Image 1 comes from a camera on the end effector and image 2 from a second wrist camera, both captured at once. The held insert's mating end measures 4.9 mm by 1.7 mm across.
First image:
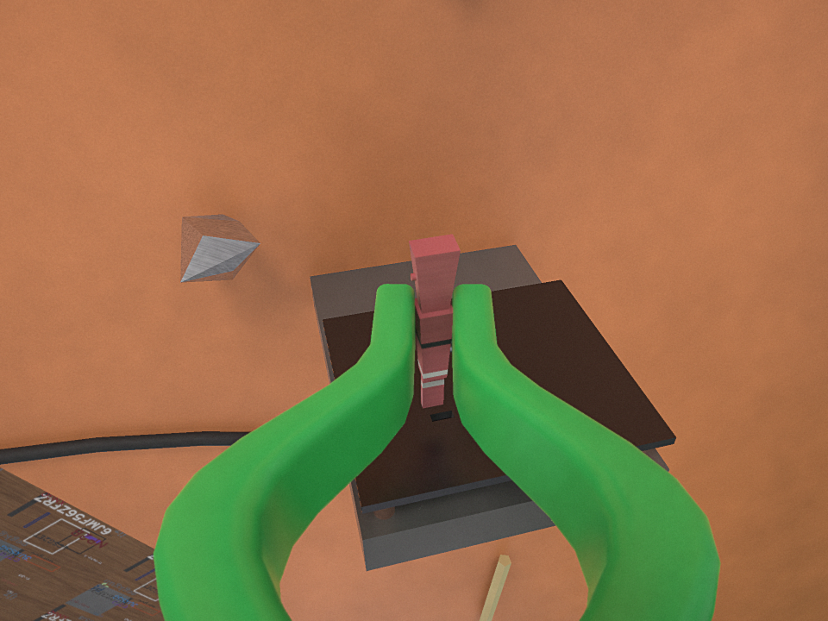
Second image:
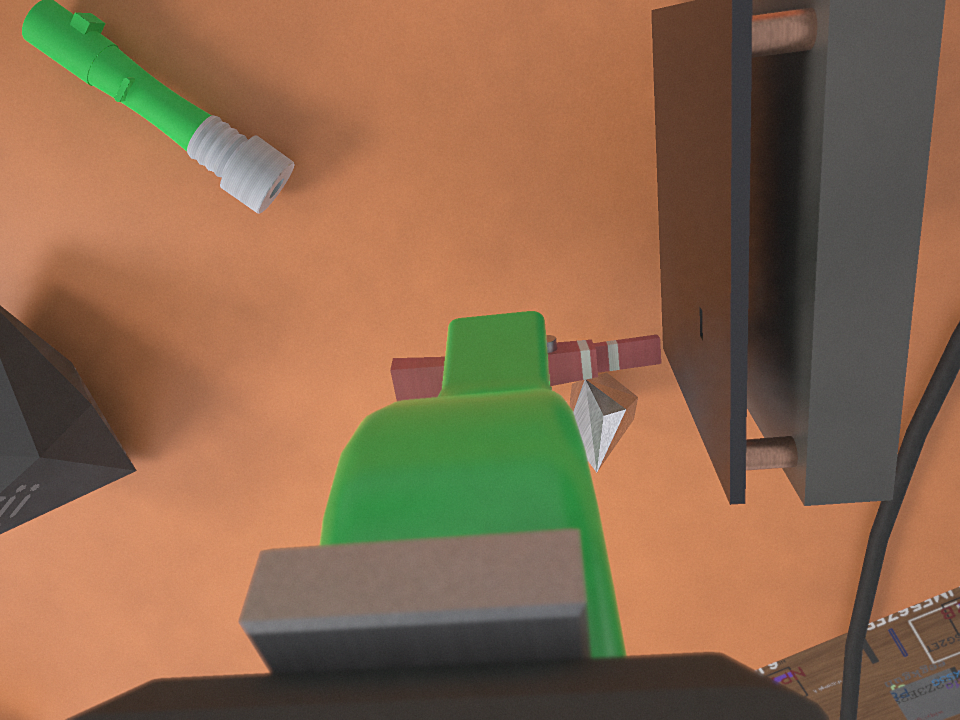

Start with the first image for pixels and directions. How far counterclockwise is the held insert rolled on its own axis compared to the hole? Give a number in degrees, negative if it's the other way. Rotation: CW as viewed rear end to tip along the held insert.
-1
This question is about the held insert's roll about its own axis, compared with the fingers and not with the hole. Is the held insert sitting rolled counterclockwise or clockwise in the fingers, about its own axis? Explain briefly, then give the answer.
Across its tip, its midline runs from [421, 405] to [442, 401]
Square in the fingers, that would run from [421, 403] to [442, 403]
So it's rolled about 15° counterclockwise
=> counterclockwise
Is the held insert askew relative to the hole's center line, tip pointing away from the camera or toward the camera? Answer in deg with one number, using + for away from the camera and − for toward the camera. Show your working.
Tip at [432, 403]
30 mm back along its center line: [433, 309]
If it were straight, that would be at [432, 301]
The difference has a component of 7.8 px toward the camera
At about 3.14 px/mm, that's 7.8 / 3.14 = 2.5 mm
Its rear end leans asin(2.5 / 30) = 5° that way, so its tip points away from the camera
=> 5
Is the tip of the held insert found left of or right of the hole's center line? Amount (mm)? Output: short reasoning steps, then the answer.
Tip at [432, 403], hole at [442, 416]
Gap along the axis ≈ 7.4 mm
Pushed straight in, it lands at [432, 425]
Its miss has a component of 10.0 px left
Scale that way ≈ 4.19 px/mm
Offset = 10.0 / 4.19 = 2.4 mm
=> 2.4 mm left
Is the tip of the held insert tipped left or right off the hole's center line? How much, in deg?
1° left
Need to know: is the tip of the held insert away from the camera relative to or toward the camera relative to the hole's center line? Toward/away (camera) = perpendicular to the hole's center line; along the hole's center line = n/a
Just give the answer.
toward
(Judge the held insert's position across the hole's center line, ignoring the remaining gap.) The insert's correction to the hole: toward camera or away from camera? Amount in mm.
Away from camera, 2.9 mm.
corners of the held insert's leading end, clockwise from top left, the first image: [420, 402], [441, 398], [443, 404], [422, 408]
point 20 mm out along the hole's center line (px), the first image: [443, 355]
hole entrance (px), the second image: [701, 323]
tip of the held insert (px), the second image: [659, 349]
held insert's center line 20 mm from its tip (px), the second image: [543, 365]
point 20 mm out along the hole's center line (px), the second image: [583, 334]
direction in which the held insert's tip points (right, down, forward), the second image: [0.99, -0.14, -0.04]
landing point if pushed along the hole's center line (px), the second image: [704, 345]
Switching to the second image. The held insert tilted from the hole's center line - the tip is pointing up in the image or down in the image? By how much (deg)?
3° up
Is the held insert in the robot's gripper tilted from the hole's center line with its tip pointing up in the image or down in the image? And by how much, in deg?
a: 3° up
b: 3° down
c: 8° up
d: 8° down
a
